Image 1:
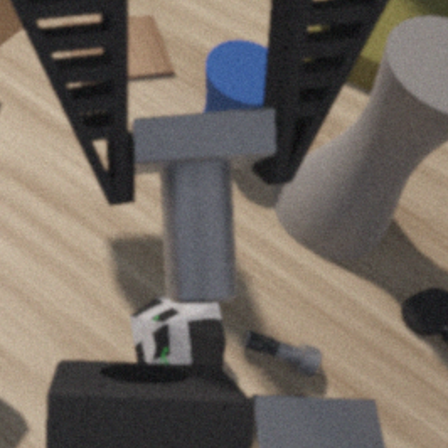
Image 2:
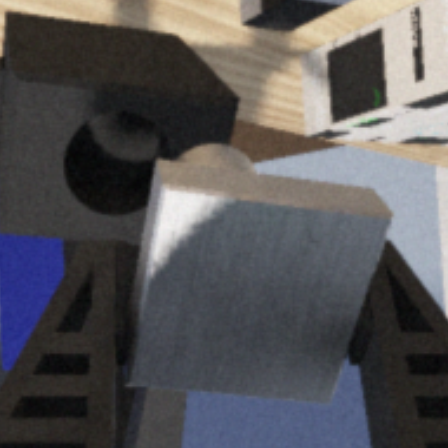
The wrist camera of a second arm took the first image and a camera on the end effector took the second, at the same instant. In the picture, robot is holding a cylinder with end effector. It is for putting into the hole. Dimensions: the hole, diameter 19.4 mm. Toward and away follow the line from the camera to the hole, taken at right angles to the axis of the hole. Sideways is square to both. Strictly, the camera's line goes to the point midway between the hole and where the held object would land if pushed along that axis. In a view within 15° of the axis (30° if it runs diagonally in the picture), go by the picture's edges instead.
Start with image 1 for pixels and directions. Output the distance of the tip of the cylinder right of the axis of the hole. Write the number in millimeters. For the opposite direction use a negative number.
12.0
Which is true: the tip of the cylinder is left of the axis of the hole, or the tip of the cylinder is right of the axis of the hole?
Right
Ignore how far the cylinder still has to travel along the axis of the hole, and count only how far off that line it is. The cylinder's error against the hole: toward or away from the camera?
Away
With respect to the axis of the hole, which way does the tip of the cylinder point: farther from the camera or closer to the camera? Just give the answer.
Farther
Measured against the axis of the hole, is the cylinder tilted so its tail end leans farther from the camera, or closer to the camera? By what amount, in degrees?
Closer, 2°
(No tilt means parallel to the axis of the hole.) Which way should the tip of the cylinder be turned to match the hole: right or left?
Left
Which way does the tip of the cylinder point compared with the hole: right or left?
Right
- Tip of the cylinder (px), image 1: x=201, y=300
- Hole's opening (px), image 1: x=143, y=373
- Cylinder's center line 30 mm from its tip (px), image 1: x=194, y=163
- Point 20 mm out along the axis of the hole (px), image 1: x=146, y=282
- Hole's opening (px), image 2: x=118, y=164
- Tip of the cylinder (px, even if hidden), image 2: x=210, y=188
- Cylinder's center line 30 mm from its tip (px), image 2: x=242, y=272
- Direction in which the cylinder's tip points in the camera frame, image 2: [-0.07, -0.49, 0.87]
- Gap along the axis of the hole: 16.3 mm
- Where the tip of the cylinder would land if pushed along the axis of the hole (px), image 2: x=189, y=155
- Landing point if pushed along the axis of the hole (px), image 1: x=198, y=372
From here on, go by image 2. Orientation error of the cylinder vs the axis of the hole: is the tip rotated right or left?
Right
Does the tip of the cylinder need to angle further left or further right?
Further left
